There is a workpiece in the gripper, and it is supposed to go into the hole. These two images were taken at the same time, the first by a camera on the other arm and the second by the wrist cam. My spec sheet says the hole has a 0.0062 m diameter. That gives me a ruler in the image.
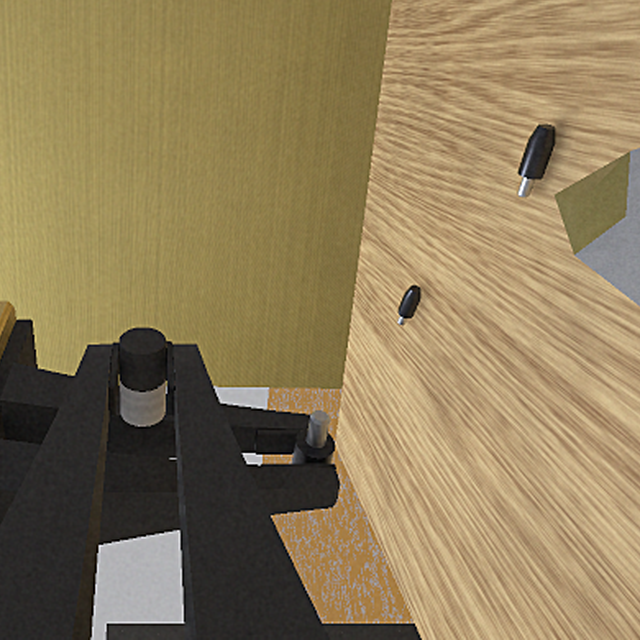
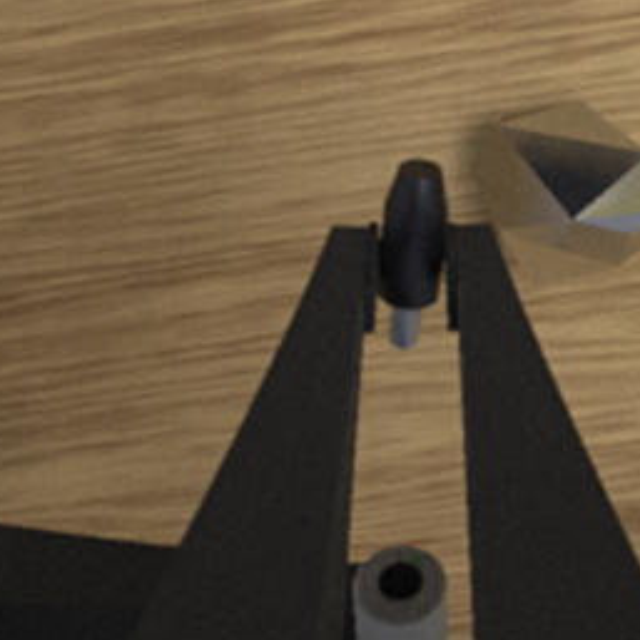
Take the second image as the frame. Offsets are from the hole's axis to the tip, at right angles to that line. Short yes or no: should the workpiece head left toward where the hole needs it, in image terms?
Yes
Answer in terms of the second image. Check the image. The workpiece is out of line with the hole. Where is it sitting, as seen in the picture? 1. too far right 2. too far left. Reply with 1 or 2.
1
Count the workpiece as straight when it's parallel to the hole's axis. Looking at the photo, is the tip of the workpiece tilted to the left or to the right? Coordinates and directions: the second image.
To the left.
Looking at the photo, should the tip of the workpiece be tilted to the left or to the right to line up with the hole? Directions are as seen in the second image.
To the right.
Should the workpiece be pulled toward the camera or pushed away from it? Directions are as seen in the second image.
pulled
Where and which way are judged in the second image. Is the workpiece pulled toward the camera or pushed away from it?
pushed
